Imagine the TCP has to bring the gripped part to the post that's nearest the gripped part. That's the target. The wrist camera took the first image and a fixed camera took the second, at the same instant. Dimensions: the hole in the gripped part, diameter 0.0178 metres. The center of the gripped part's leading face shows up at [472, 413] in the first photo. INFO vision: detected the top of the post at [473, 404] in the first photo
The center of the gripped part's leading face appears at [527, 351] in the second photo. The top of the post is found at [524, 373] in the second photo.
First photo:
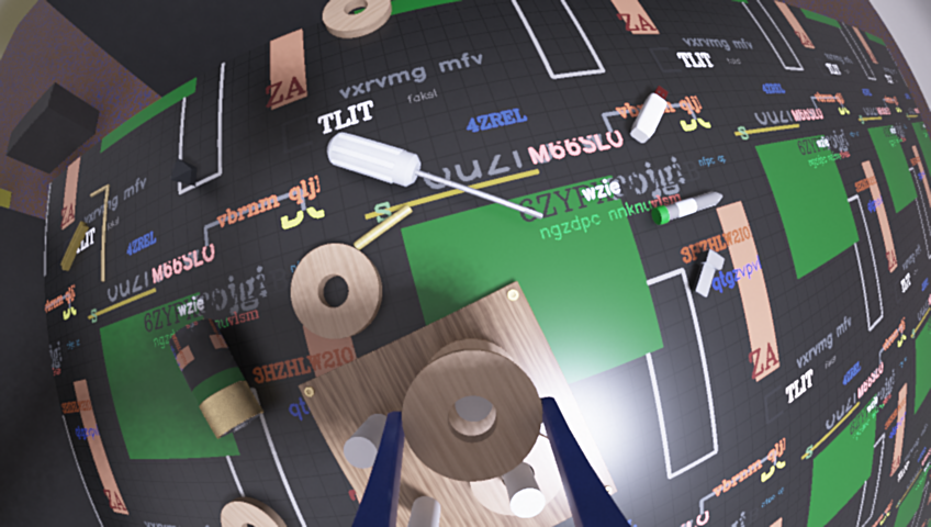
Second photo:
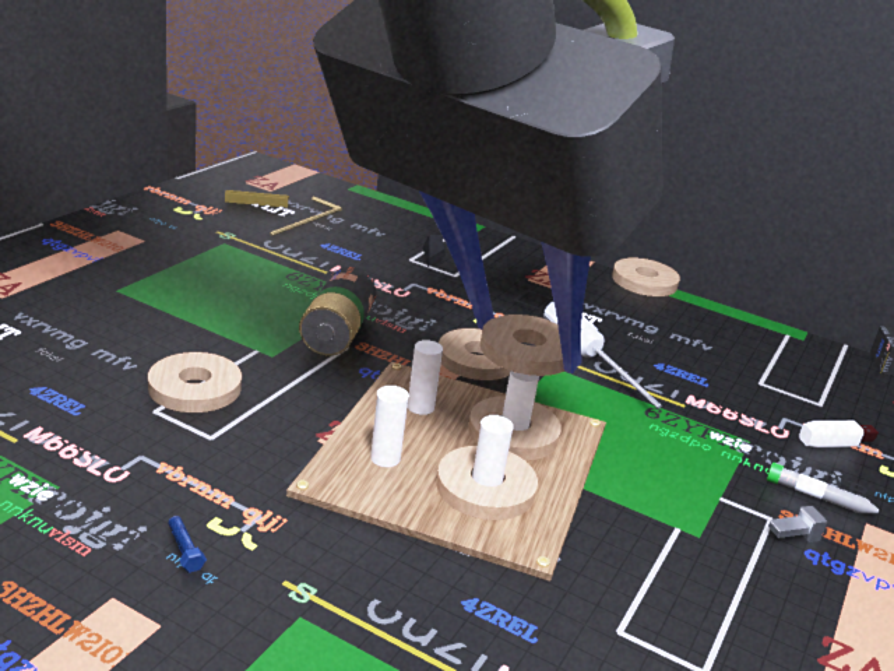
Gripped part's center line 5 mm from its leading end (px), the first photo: [472, 417]
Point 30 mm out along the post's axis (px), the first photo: [476, 426]
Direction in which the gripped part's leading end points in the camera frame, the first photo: [-0.01, 0.13, 0.99]
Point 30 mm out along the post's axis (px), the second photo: [534, 324]
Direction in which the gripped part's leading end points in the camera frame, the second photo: [-0.13, 0.87, 0.48]
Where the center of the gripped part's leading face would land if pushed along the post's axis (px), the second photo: [522, 373]
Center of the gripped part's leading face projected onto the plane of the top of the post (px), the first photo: [471, 404]

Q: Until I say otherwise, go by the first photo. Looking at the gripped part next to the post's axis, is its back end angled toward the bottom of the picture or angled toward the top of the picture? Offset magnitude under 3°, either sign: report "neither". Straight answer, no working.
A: neither
